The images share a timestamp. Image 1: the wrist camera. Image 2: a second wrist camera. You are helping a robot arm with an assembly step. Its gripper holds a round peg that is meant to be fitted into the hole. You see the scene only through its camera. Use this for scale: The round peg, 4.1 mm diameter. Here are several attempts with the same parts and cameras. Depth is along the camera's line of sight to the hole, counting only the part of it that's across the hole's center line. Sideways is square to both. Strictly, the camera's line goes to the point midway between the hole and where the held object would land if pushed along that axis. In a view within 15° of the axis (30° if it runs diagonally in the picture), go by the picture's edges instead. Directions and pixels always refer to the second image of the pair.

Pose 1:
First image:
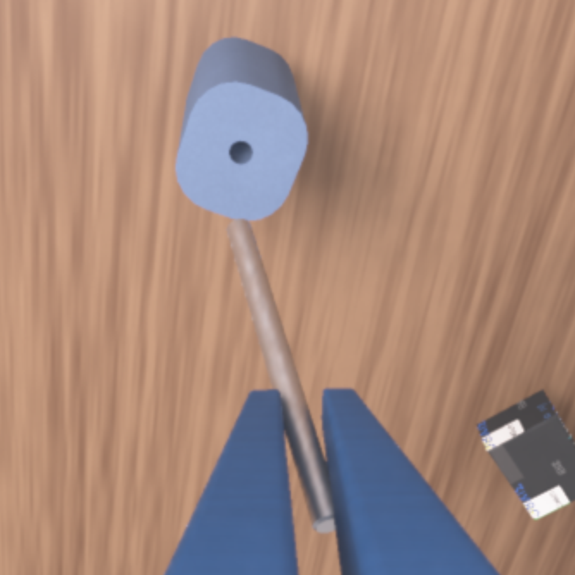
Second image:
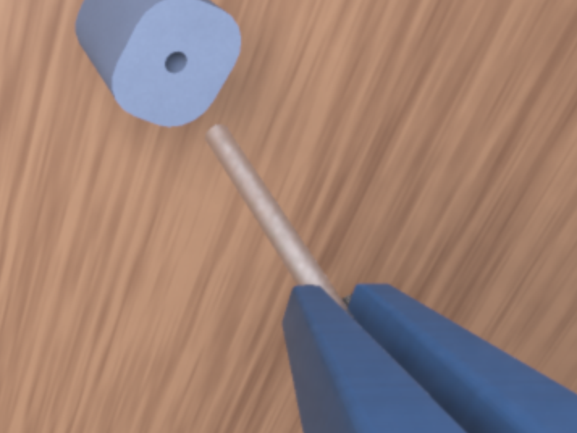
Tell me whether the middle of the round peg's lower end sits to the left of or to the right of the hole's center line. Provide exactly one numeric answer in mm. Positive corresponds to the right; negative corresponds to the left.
-1
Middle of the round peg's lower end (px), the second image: (215, 132)
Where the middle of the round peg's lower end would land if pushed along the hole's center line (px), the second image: (169, 79)

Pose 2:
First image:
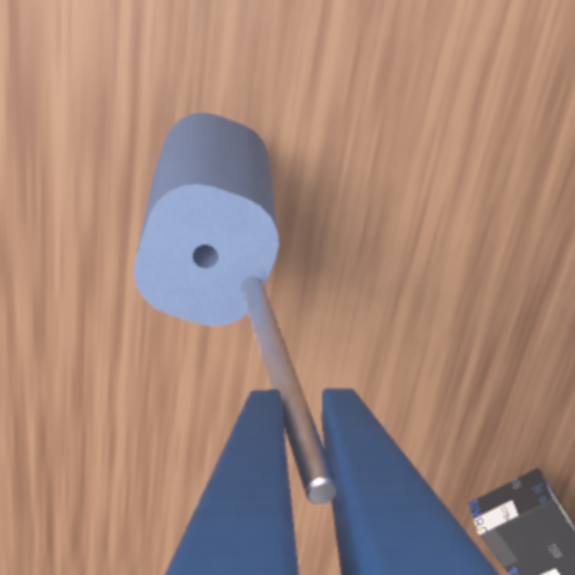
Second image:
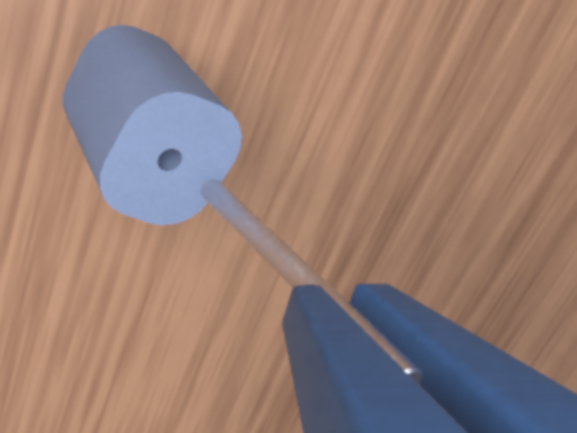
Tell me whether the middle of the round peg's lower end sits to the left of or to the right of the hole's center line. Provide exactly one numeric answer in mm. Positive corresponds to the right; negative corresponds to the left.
+3
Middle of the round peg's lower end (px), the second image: (209, 187)
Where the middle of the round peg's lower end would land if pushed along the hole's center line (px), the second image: (207, 184)

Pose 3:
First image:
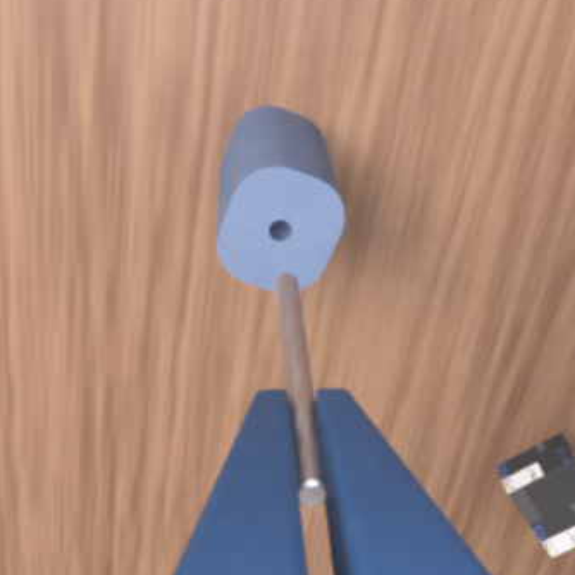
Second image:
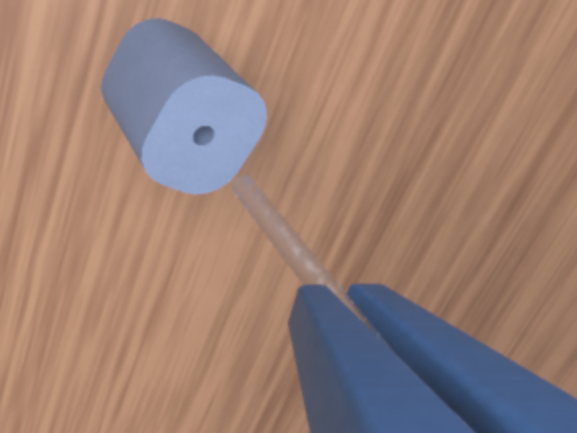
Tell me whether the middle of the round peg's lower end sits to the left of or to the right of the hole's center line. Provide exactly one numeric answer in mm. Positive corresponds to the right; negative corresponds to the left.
0
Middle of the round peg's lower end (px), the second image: (241, 184)
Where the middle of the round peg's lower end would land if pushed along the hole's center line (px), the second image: (203, 135)

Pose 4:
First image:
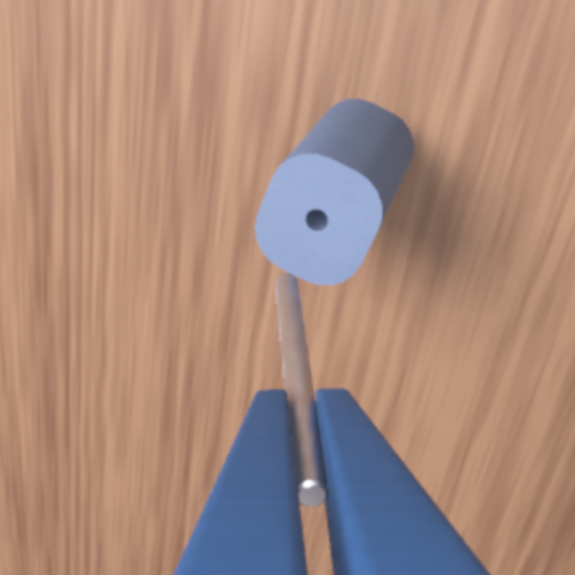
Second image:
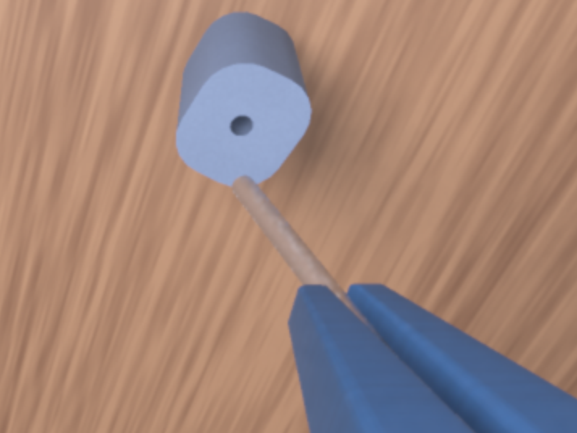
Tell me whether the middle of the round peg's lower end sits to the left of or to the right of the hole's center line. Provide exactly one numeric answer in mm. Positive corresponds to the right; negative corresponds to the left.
-1
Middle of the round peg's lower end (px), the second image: (241, 184)
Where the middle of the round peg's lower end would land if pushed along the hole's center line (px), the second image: (239, 139)

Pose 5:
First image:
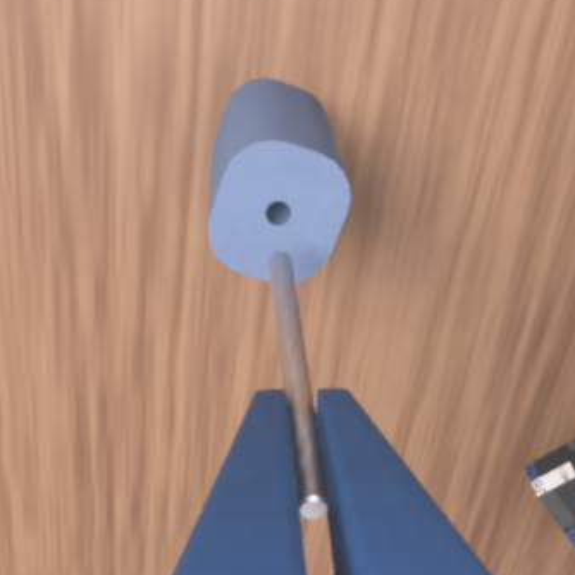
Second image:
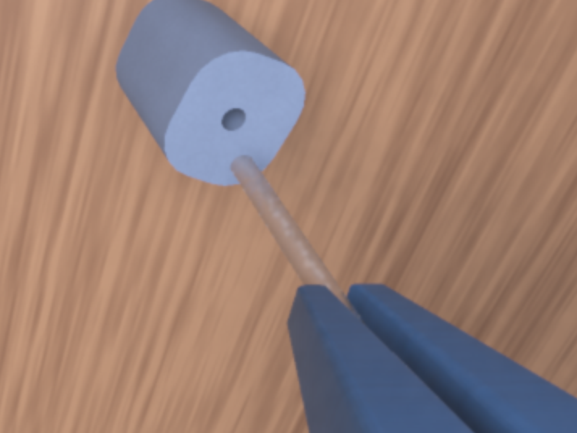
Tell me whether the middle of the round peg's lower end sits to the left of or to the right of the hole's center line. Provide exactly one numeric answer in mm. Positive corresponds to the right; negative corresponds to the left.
-4
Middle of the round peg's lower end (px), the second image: (240, 163)
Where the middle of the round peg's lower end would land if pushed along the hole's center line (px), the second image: (227, 146)

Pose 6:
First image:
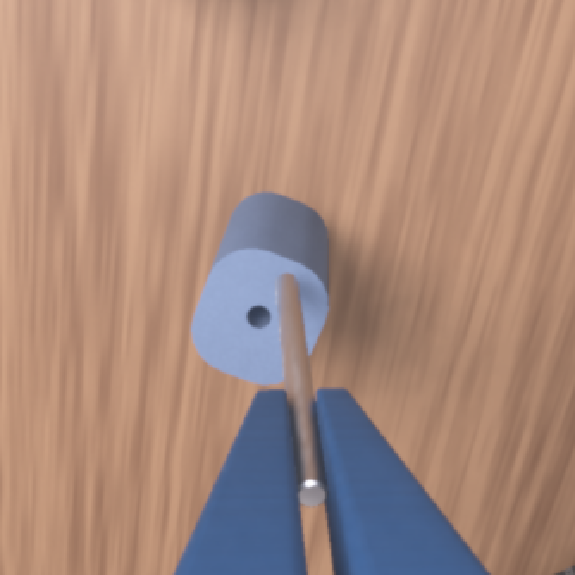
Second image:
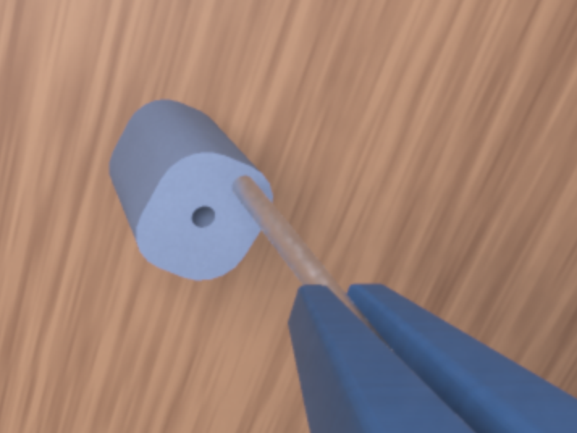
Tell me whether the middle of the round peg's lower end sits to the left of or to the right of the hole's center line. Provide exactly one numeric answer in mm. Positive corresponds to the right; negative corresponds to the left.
+5
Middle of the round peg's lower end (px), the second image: (241, 184)
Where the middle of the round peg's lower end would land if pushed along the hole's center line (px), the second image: (237, 178)
